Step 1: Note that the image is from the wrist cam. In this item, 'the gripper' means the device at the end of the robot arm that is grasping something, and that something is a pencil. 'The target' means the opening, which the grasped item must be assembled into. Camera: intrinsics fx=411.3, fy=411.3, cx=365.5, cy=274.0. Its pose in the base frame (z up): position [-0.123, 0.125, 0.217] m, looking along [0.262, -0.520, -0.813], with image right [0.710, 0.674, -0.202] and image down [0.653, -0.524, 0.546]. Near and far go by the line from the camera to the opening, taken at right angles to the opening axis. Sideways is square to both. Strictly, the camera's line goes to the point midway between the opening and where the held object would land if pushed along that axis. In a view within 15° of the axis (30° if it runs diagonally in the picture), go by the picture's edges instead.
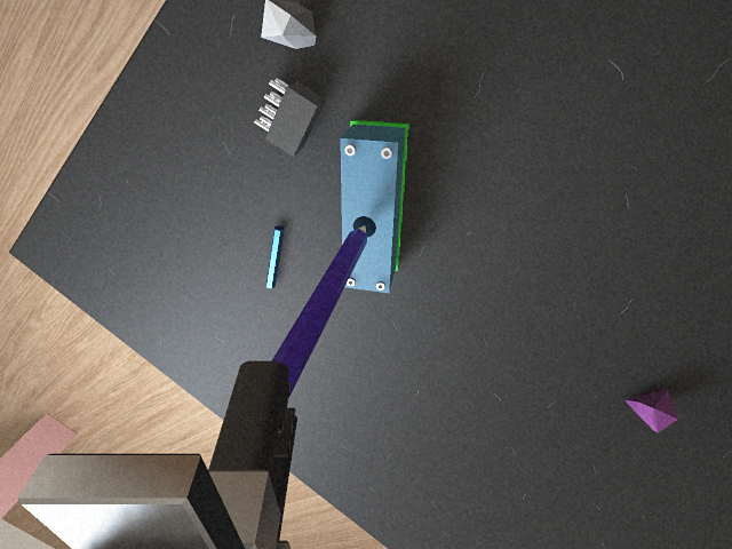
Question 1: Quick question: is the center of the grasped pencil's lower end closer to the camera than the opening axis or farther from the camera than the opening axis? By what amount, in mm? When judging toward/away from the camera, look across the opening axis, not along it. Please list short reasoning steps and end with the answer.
Leading end at x=364, y=226, opening at x=364, y=227
Gap along the axis ≈ 2.5 mm
Pushed straight in, it lands at x=365, y=224
Its miss has a component of 2.5 px closer to the camera
Scale that way ≈ 1.51 px/mm
Offset = 2.5 / 1.51 = 1.7 mm
Final answer: 1.7 mm closer

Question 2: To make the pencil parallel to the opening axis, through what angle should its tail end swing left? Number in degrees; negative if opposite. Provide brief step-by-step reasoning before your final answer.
Leading end at x=364, y=226
50 mm back along its center line: x=340, y=270
If it were straight, that would be at x=342, y=274
The difference has a component of 4.0 px left
At about 2.12 px/mm, that's 4.0 / 2.12 = 1.9 mm
Its tail end leans asin(1.9 / 50) = 2° that way, so its leading end points right
Final answer: -2

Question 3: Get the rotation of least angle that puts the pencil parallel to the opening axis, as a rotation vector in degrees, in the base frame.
[1, 3, 0]

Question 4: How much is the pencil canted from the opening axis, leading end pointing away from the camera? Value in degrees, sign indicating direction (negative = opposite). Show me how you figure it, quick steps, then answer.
If it were straight, the pencil would be seen about 30° from end-on
It's seen about 28° from end-on
Its tail end leans 30 - 28 = 2° closer to the camera, so its leading end points farther from the camera
Final answer: 2

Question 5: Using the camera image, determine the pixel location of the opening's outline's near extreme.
x=368, y=217

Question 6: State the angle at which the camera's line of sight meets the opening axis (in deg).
30

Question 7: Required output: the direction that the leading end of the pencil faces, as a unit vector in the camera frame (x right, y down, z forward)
[0.23, -0.51, 0.83]
